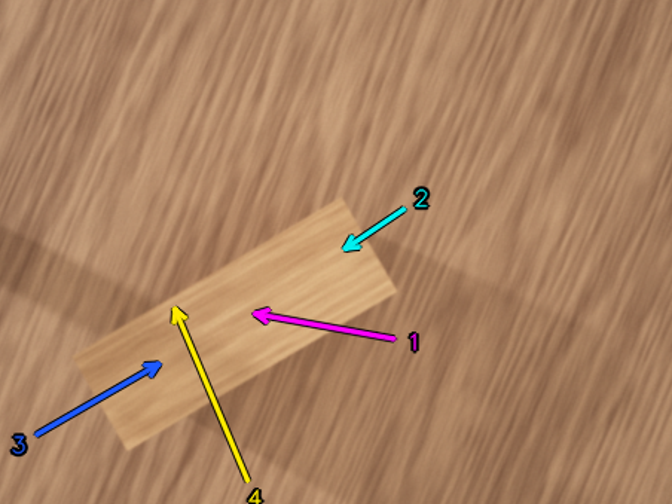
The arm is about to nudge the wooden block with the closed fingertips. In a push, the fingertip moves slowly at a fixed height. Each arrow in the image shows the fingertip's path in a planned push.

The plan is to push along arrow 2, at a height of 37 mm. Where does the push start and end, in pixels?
From (403, 209) to (345, 248)

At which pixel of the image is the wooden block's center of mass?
(243, 316)

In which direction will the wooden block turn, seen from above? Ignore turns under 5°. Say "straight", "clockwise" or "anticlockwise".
straight
